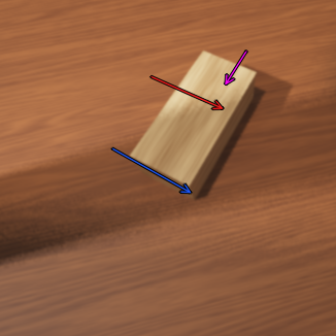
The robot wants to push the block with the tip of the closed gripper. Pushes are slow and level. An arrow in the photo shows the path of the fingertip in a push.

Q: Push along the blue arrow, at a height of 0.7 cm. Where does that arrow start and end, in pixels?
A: From [112, 148] to [190, 192]

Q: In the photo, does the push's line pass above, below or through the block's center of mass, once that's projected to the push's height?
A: Below it

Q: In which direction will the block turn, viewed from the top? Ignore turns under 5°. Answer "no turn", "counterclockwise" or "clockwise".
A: counterclockwise
